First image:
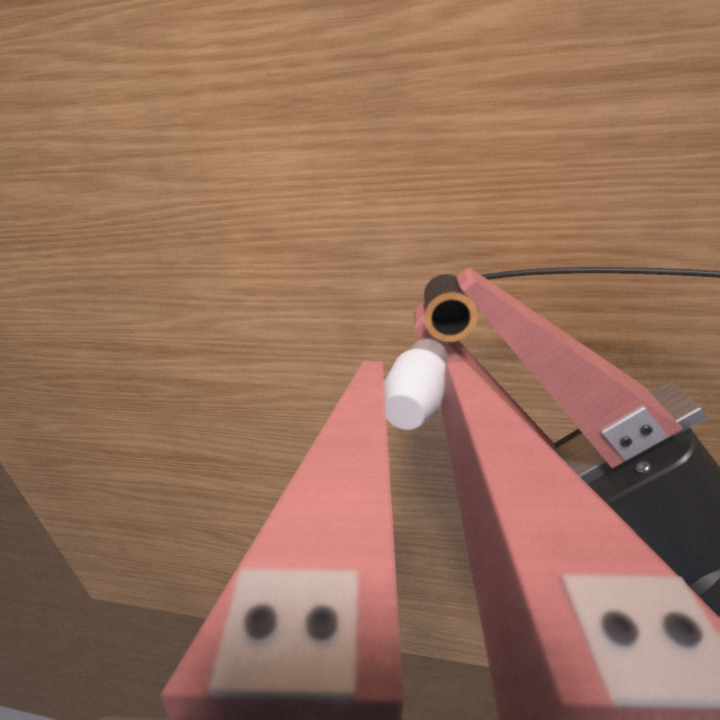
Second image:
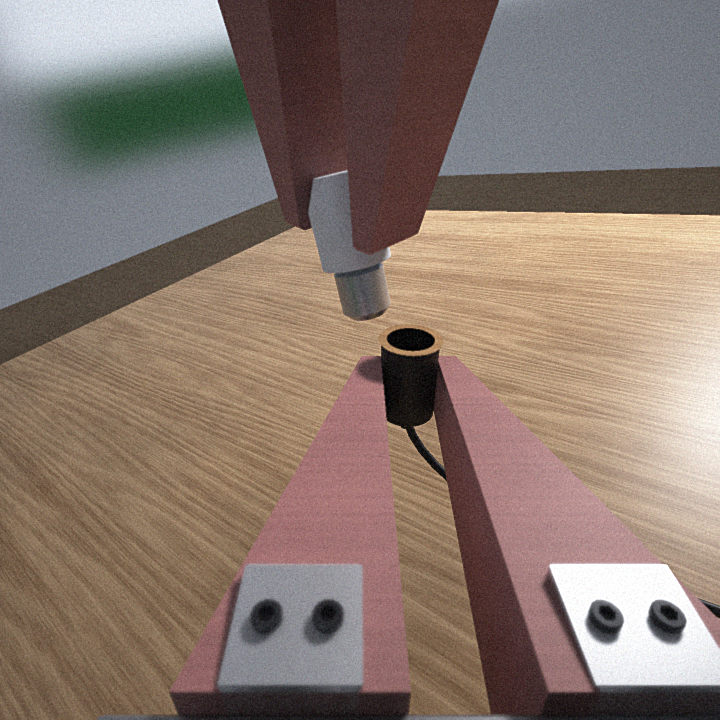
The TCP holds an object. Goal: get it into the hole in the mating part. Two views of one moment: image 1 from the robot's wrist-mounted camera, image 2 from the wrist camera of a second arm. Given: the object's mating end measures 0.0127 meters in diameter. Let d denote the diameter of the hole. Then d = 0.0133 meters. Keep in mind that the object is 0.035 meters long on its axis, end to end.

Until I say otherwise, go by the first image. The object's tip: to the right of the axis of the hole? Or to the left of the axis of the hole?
Left
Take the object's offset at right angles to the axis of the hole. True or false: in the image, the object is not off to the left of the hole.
False
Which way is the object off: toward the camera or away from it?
Away from the camera, 7.7 mm.
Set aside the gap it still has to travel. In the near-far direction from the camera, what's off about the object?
It's too far from the camera.
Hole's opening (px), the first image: [450, 317]
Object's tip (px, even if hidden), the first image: [429, 353]
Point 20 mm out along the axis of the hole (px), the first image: [457, 342]
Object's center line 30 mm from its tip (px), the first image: [408, 402]
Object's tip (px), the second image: [368, 314]
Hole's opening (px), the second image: [410, 339]
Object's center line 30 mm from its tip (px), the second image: [342, 196]
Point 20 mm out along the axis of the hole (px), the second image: [415, 270]
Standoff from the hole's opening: 8.7 mm
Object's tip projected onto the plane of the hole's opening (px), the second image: [368, 343]
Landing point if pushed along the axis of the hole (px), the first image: [428, 342]
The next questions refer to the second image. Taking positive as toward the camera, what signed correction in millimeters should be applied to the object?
-3.1 mm
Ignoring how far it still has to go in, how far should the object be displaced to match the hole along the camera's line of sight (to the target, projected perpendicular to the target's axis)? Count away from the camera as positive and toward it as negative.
+3.1 mm
